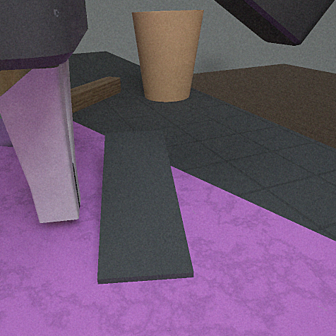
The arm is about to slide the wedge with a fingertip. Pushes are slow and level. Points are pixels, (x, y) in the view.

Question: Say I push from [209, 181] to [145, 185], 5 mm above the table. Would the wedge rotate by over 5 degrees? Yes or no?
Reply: No

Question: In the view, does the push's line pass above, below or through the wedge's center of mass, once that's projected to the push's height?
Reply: Through it

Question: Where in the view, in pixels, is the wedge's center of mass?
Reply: [137, 180]

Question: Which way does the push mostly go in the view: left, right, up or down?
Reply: left
